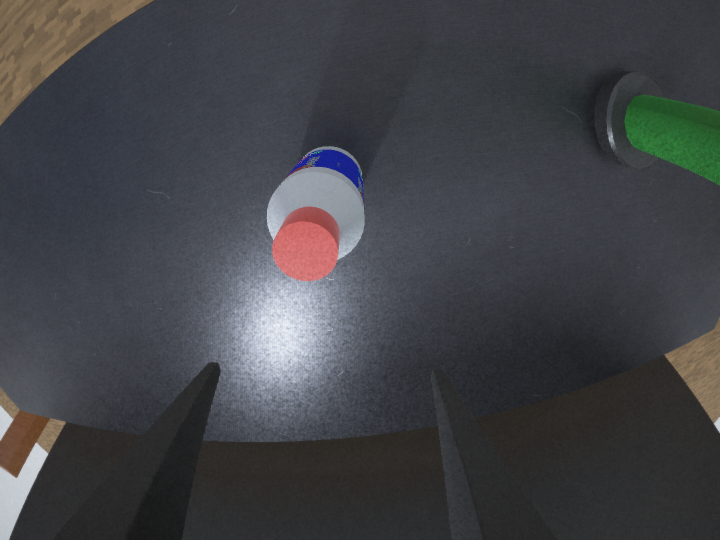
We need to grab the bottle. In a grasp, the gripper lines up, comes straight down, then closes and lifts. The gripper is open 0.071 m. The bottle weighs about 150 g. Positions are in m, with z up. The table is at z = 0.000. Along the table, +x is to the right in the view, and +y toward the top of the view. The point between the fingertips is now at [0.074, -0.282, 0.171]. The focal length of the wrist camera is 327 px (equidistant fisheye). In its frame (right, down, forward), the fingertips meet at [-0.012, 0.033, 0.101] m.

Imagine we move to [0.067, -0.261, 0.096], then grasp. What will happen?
It's held firmly, and lifts cleanly.

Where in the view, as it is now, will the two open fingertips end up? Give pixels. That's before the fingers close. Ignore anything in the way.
[248, 223] and [392, 223]

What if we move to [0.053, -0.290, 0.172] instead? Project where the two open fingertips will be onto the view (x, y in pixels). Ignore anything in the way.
[175, 376] and [368, 390]

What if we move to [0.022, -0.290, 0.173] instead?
[116, 369] and [277, 391]

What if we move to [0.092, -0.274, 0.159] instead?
[271, 327] and [477, 328]

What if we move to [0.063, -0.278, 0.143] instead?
[215, 307] and [391, 311]
